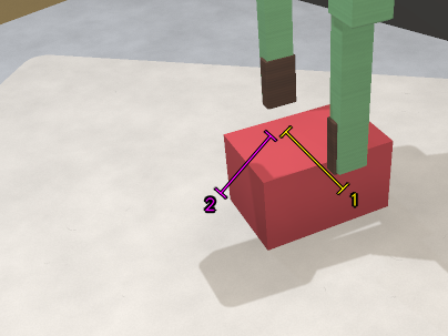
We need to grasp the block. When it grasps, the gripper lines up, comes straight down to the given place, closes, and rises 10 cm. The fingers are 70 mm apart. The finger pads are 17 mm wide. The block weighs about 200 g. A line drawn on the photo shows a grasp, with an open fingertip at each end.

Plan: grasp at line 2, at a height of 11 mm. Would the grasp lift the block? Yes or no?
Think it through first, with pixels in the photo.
Open fingertips: (220, 193) and (270, 135)
Way in: clear.
The fingers overlap it by 37 mm from their tips.
They meet a corner or a slope.
That's too steep for friction to hold.
Answer: No
